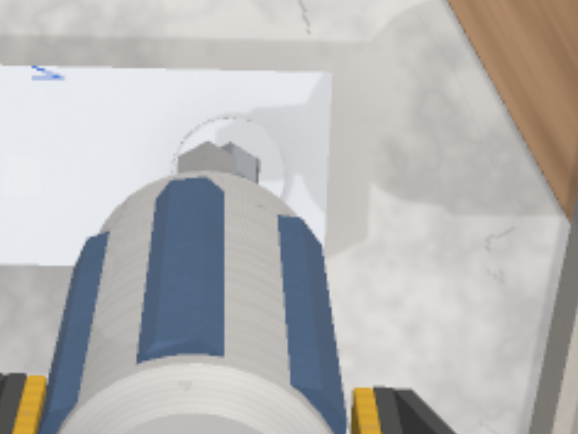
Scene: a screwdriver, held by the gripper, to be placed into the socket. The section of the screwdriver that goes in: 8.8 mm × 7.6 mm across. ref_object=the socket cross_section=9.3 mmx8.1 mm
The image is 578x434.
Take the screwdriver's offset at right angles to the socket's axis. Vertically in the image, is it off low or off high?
High
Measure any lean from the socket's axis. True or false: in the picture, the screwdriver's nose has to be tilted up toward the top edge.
False
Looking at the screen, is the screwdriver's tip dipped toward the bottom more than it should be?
No
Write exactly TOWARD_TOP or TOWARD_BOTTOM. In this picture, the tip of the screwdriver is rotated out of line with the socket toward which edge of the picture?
TOWARD_TOP
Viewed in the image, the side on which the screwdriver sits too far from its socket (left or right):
Left
